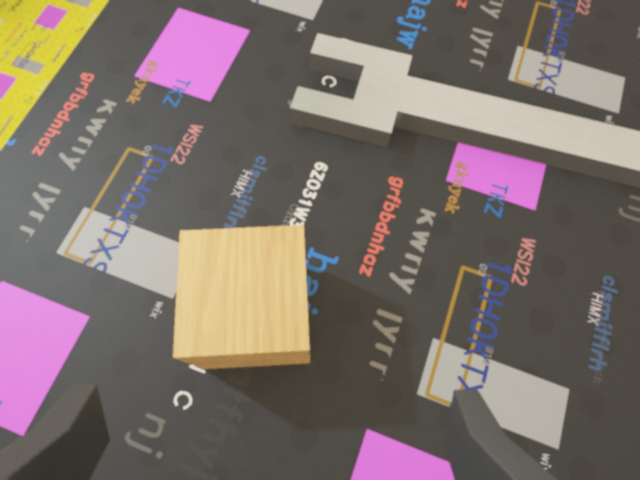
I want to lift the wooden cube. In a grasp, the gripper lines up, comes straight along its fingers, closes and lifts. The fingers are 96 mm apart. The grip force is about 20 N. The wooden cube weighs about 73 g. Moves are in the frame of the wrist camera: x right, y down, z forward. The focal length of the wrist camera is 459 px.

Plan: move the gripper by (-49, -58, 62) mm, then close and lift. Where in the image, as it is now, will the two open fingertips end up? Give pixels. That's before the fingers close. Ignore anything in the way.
(55, 216) and (287, 220)

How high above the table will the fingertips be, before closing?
46 mm

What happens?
A finger hits the wooden cube on the way in.

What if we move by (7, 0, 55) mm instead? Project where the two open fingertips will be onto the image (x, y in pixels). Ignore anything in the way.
(187, 361) and (427, 364)

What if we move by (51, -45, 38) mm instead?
(294, 248) and (559, 252)

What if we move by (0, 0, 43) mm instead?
(158, 370) and (416, 374)

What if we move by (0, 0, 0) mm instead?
(103, 413) and (447, 418)

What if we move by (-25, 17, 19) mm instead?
(52, 446) and (353, 450)

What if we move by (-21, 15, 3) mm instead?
(36, 462) and (373, 467)

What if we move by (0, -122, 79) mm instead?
(186, 75) and (399, 80)

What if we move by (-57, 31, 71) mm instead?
(49, 424) and (271, 427)
